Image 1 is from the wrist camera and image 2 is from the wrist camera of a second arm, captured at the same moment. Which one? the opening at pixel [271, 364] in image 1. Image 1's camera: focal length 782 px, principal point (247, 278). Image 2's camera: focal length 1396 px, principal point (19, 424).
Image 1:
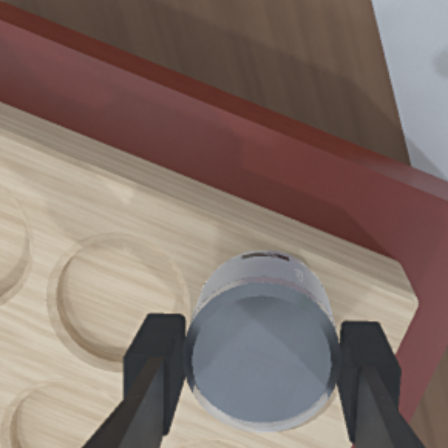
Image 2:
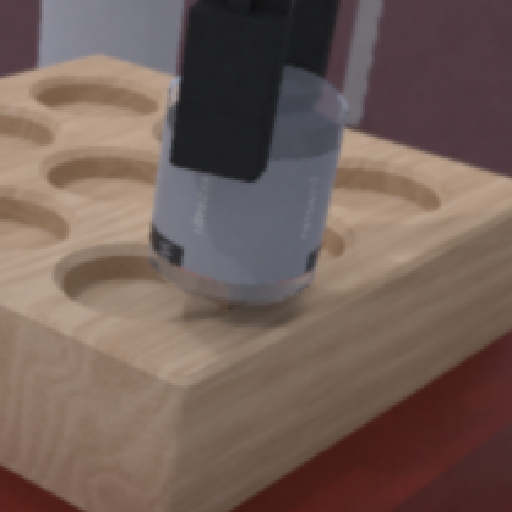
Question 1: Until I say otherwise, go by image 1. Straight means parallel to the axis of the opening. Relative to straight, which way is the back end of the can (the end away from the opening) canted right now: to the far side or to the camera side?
Camera side
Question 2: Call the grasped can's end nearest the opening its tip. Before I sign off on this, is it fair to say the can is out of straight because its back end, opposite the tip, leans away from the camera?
No
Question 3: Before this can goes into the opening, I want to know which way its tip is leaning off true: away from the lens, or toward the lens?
Away from the lens
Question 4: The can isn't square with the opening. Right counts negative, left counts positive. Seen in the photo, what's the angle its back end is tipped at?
-2°
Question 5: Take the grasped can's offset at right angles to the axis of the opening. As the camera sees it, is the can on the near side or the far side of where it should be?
the near side
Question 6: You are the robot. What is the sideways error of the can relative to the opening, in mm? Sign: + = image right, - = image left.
-3.6 mm
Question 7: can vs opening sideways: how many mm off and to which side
3.6 mm, left
